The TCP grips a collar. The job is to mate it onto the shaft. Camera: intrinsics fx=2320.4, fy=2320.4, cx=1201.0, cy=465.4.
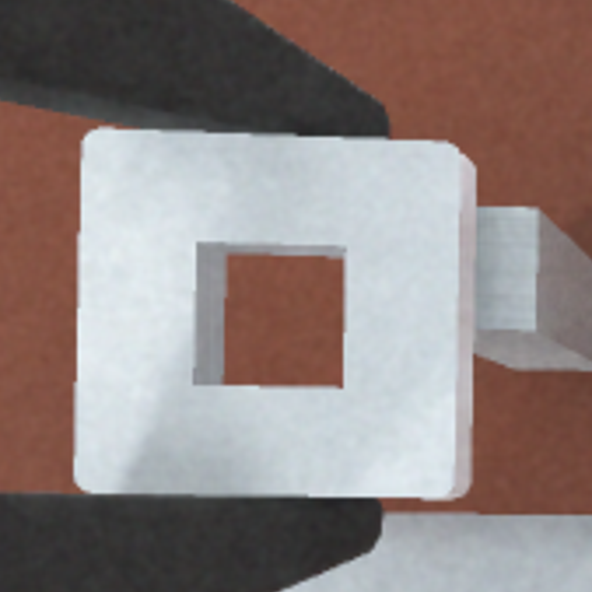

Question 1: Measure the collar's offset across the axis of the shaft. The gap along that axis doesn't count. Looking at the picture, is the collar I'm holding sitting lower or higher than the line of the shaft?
lower
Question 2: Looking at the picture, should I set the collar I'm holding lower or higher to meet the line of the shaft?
higher
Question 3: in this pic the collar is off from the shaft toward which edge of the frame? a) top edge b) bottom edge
b
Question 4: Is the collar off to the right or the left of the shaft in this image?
The left
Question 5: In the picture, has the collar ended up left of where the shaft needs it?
Yes
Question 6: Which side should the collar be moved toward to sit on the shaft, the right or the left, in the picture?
right
